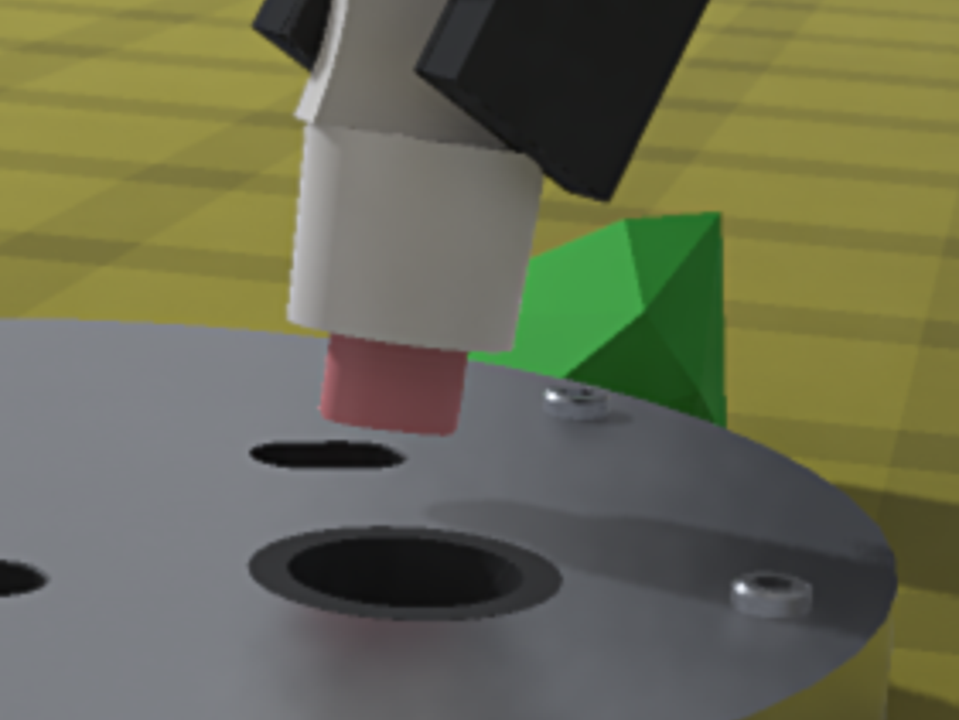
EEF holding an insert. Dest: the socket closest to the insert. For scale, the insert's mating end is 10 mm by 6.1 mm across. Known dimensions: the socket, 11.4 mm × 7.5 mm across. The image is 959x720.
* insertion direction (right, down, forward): [-0.06, 0.96, 0.28]
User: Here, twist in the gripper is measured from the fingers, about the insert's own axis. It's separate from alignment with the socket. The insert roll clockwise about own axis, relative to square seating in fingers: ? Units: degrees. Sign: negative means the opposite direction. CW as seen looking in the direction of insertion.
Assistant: 31.4
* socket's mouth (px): (328, 455)
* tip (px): (387, 425)
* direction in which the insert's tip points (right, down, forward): [-0.15, 0.98, 0.16]
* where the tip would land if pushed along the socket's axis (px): (384, 489)
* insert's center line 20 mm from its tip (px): (427, 145)
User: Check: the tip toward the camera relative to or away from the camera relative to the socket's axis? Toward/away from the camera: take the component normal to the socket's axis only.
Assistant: toward
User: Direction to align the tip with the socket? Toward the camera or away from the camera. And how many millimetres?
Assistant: away, 9 mm
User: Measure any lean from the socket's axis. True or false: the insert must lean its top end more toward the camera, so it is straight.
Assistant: True
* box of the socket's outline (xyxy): [252, 441, 404, 468]
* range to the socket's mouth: 22.5 cm
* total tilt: 8.5°
